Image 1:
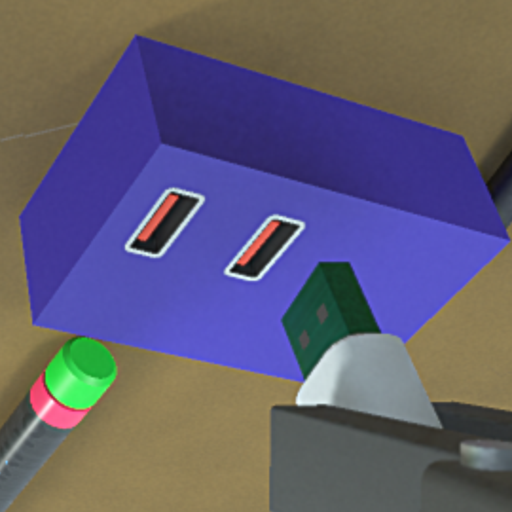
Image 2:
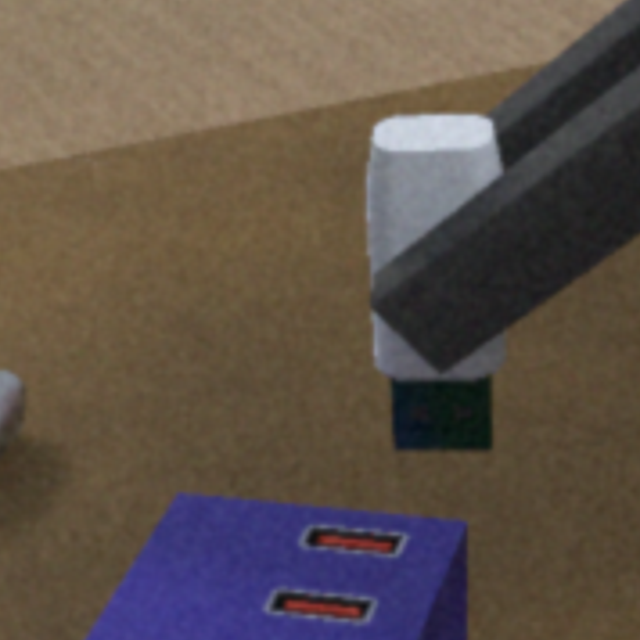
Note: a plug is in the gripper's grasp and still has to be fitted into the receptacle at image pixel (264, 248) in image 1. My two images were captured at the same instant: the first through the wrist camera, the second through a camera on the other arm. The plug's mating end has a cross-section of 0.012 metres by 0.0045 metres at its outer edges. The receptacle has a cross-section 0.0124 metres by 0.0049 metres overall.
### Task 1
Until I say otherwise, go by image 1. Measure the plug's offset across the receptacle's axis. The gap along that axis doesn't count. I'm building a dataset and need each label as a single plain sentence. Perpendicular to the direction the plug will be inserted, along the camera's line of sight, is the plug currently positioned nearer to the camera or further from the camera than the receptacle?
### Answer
It is positioned nearer to the camera.

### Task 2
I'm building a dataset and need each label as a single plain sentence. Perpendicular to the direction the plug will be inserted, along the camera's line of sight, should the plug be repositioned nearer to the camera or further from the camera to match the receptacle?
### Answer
It should be repositioned further from the camera.

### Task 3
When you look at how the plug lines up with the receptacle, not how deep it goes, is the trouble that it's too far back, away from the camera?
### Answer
No

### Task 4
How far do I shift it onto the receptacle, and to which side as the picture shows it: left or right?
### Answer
5 mm to the left

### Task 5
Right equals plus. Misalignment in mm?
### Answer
5 mm

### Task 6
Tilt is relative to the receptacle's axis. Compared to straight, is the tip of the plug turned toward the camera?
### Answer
Yes

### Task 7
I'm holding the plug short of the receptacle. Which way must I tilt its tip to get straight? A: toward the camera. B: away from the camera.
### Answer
B

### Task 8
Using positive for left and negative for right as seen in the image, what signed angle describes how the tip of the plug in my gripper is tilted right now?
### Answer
5°

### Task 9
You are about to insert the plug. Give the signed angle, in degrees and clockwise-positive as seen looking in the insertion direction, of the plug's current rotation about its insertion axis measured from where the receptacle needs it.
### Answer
-10°
